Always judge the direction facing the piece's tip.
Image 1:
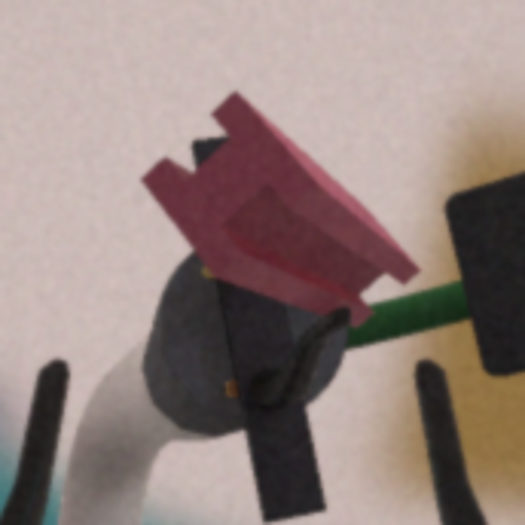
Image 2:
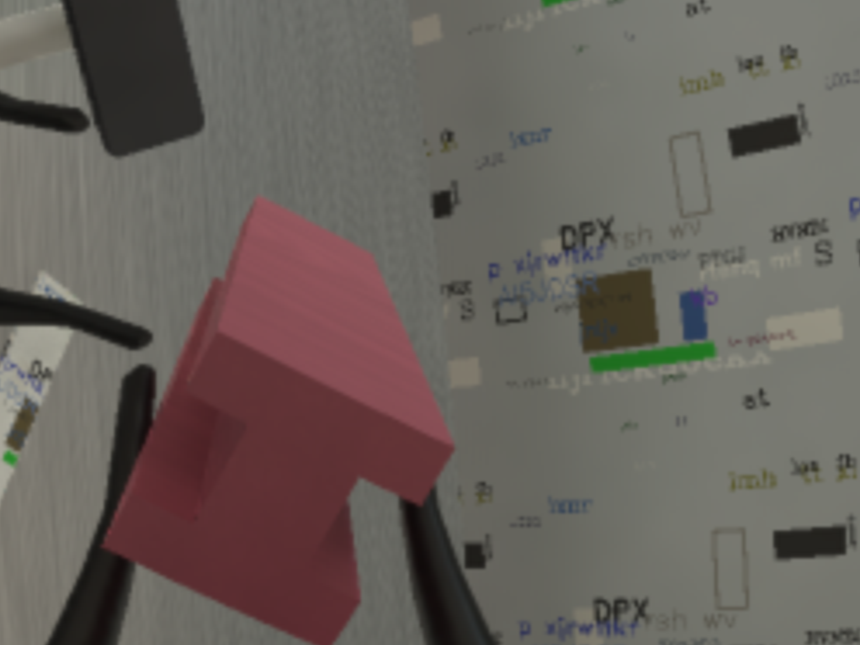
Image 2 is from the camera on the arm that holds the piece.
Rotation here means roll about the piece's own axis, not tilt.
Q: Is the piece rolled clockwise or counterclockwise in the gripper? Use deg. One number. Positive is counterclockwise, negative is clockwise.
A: 27
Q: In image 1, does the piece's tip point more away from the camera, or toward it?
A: toward
